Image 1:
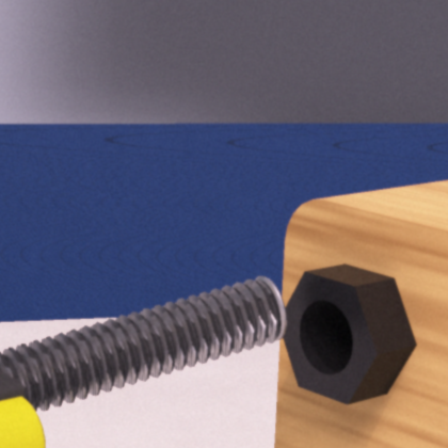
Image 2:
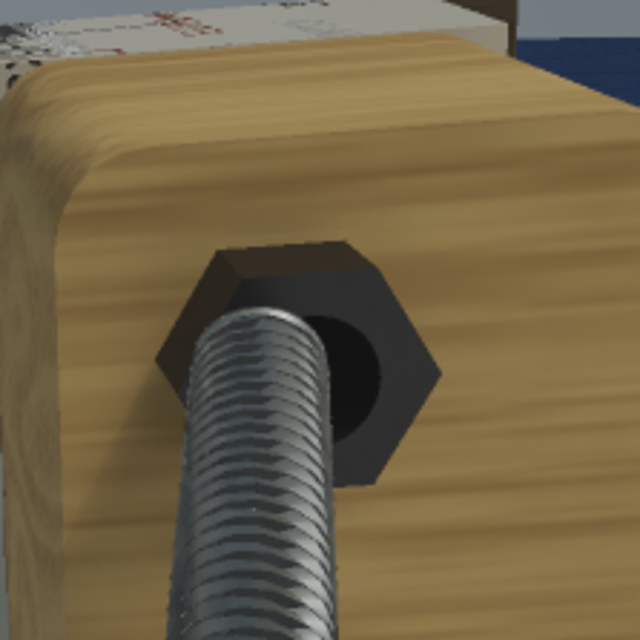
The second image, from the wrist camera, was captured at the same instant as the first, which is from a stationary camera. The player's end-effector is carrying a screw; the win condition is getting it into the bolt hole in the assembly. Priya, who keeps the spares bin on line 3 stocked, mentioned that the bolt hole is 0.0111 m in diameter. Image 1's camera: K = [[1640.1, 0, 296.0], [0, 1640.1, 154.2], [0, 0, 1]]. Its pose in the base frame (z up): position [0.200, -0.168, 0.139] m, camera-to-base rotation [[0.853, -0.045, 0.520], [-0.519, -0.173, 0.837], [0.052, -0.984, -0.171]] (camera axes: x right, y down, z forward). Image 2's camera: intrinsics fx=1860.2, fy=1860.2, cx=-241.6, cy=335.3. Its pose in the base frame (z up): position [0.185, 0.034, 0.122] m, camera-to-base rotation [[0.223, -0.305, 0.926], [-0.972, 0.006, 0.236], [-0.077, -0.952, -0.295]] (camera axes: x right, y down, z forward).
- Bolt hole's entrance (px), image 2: (309,383)
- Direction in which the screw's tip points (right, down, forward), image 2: [0.24, -0.47, 0.85]
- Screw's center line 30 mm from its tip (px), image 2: (252,600)
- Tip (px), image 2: (259,362)

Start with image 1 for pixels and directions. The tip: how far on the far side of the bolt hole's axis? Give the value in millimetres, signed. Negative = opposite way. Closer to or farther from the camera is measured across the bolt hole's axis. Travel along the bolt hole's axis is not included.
3.5

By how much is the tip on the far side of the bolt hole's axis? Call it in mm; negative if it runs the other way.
3.5
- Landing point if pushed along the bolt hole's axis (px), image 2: (239,337)
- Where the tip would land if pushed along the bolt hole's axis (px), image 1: (301,301)
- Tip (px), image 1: (271,307)
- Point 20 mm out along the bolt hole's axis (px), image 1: (224,360)
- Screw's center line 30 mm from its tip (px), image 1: (82,363)
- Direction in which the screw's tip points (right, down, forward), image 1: [0.87, -0.21, 0.45]
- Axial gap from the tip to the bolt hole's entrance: 6.0 mm
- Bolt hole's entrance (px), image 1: (325,337)
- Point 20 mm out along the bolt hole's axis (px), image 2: (393,478)

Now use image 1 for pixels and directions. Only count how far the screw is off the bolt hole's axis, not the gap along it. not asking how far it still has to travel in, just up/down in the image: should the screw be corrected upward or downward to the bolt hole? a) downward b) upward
a

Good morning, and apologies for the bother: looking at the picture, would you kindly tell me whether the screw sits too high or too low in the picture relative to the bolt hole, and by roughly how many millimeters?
Too high, by 5.9 mm

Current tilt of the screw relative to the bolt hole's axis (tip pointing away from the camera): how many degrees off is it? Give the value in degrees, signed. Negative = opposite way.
-18

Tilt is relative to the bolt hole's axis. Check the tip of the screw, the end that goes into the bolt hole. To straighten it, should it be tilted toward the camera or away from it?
Away from it
